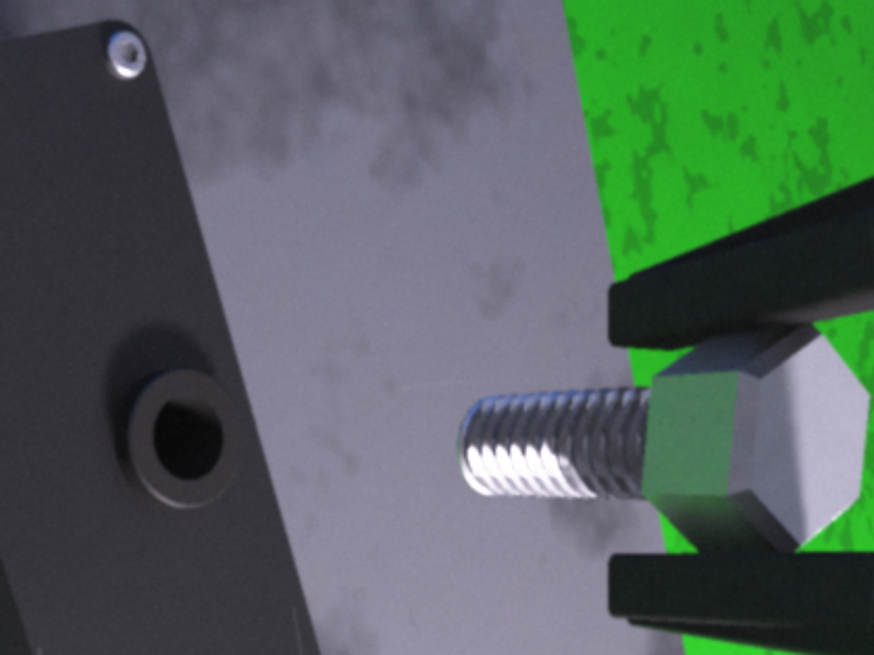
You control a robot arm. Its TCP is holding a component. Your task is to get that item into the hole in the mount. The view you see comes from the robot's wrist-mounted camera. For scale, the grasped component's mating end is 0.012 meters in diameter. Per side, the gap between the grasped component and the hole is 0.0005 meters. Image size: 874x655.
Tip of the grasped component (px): x=490, y=445
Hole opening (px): x=188, y=437
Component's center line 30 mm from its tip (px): x=755, y=441
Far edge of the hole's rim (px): x=223, y=433
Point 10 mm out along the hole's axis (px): x=231, y=431
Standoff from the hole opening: 44.4 mm
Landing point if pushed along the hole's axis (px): x=245, y=466
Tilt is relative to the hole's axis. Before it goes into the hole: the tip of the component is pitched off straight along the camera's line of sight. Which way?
Away from the lens
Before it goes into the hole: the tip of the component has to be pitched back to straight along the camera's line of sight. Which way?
Toward the lens
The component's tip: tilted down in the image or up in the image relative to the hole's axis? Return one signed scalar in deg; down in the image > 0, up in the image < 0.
-3
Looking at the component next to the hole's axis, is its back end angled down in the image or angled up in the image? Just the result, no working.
Down
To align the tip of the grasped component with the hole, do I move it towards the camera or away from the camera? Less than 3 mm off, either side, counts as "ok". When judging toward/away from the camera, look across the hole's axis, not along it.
Towards
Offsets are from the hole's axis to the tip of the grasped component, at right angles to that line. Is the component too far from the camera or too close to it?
Too far from the camera, by 10.0 mm.
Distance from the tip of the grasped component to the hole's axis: 11.3 mm
